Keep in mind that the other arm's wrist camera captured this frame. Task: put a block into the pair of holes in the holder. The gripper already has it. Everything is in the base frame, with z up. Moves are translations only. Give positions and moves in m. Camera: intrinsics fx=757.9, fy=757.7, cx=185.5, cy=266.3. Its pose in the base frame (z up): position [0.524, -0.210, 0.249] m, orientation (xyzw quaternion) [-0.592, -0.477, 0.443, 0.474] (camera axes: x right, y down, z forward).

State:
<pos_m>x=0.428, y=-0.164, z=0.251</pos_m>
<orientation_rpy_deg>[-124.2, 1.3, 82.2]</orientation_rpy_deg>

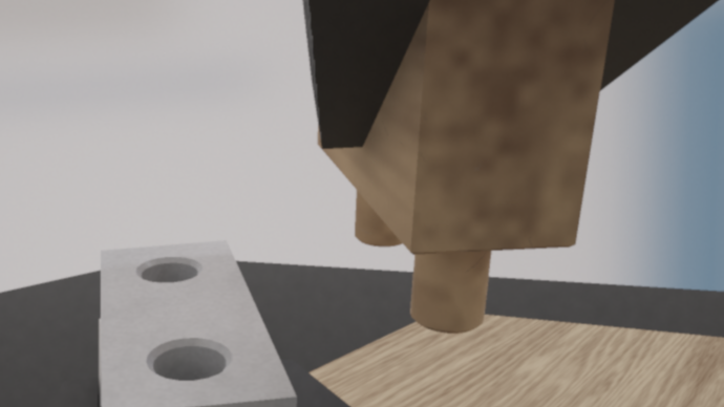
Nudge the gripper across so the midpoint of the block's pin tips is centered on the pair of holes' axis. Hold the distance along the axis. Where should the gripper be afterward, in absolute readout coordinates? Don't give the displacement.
x=0.422, y=-0.197, z=0.252
